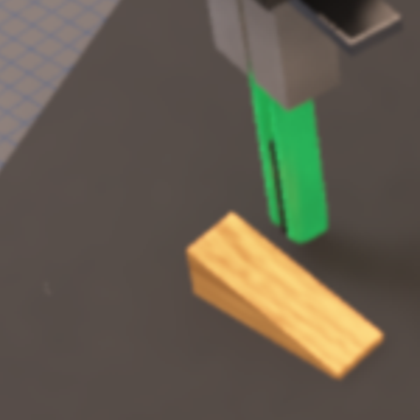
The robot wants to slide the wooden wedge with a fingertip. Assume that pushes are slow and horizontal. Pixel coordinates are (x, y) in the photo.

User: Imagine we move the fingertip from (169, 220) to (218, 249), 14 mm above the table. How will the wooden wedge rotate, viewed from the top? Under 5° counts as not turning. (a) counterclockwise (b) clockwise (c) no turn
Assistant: c
